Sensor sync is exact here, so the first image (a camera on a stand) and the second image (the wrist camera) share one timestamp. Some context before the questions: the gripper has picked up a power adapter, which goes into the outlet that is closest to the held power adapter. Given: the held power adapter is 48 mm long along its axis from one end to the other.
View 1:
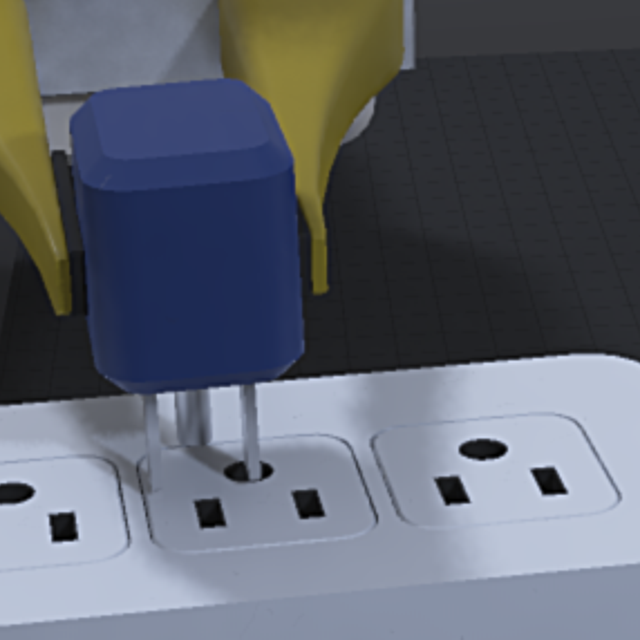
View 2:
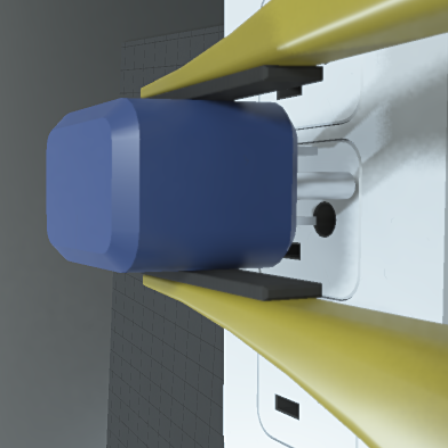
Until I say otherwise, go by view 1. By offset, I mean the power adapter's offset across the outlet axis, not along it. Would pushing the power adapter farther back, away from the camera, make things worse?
Yes

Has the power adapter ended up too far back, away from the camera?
Yes

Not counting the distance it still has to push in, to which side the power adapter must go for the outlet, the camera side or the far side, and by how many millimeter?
To the camera side, 7.3 mm.

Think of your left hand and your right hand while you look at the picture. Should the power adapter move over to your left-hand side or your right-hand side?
It should move over to the right-hand side.
